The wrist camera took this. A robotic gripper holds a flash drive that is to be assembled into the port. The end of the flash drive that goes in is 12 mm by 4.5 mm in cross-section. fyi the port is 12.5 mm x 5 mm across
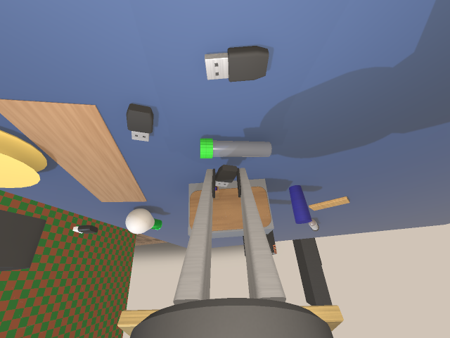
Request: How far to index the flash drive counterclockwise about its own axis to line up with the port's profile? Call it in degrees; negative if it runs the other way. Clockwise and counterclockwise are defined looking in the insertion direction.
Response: 3

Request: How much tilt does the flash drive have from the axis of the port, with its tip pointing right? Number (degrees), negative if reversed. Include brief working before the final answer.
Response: Tip at [220, 184]
30 mm back along its center line: [229, 169]
If it were straight, that would be at [220, 170]
The difference has a component of 9.2 px right
At about 1.16 px/mm, that's 9.2 / 1.16 = 7.9 mm
Its tail end leans asin(7.9 / 30) = 15° that way, so its tip points left
So: -15

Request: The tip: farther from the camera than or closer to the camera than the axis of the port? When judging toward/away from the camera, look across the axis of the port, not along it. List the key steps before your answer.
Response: Tip at [220, 184], port at [211, 188]
Gap along the axis ≈ 14.7 mm
Pushed straight in, it lands at [220, 190]
Its miss has a component of 2.3 px closer to the camera
Scale that way ≈ 0.88 px/mm
Offset = 2.3 / 0.88 = 2.6 mm
So: closer

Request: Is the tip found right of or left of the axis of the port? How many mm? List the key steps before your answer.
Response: Tip at [220, 184], port at [211, 188]
Gap along the axis ≈ 14.7 mm
Pushed straight in, it lands at [220, 190]
Its miss has a component of 9.1 px right
Scale that way ≈ 0.94 px/mm
Offset = 9.1 / 0.94 = 9.7 mm
So: right, 9.7 mm

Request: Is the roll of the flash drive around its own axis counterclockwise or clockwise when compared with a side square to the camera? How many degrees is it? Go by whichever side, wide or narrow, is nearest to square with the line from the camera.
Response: counterclockwise, 27°

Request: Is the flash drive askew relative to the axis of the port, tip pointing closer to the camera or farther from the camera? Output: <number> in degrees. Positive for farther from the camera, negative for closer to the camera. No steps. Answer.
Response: -1

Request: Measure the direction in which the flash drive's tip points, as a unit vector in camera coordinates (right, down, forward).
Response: [-0.26, 0.50, 0.83]
